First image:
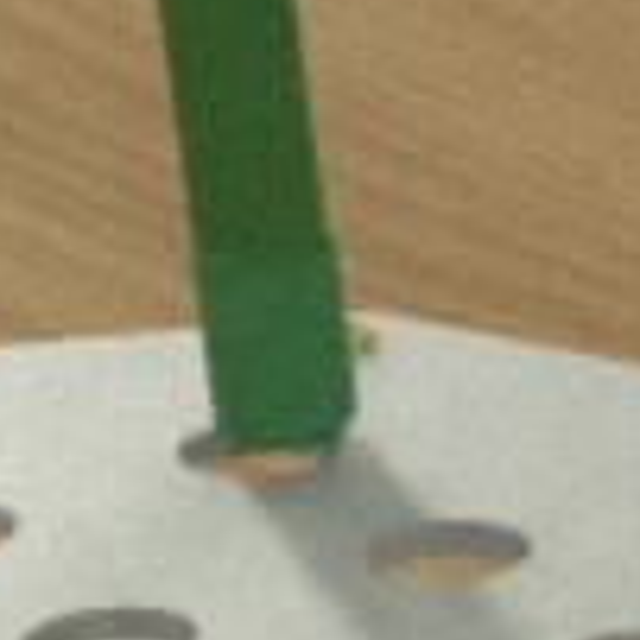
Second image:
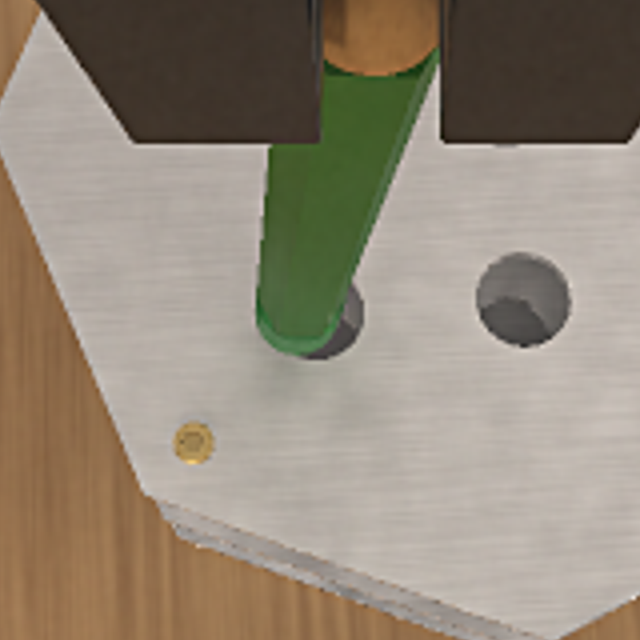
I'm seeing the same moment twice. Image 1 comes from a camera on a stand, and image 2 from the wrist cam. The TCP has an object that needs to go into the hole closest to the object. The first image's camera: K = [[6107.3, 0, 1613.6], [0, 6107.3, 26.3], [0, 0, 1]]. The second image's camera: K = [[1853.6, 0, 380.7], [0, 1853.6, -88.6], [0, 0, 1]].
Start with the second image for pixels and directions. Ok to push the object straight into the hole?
Not yet. Tilt the object's tail end 4° left and 5° up in the image, pivoting on its lower end. Shift the object 0.002 m right. Then push it straight in.
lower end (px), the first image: (289, 432)
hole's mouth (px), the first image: (259, 448)
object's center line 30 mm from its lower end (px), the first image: (229, 18)
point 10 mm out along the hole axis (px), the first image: (253, 312)
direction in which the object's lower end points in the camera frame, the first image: [0.08, 0.96, 0.26]
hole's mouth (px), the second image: (317, 312)
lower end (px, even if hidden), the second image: (296, 313)
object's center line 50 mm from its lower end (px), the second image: (314, 240)
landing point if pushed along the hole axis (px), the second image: (297, 314)
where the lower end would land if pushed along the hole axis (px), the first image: (289, 440)
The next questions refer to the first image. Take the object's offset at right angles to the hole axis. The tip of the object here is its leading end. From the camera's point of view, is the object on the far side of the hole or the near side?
The far side
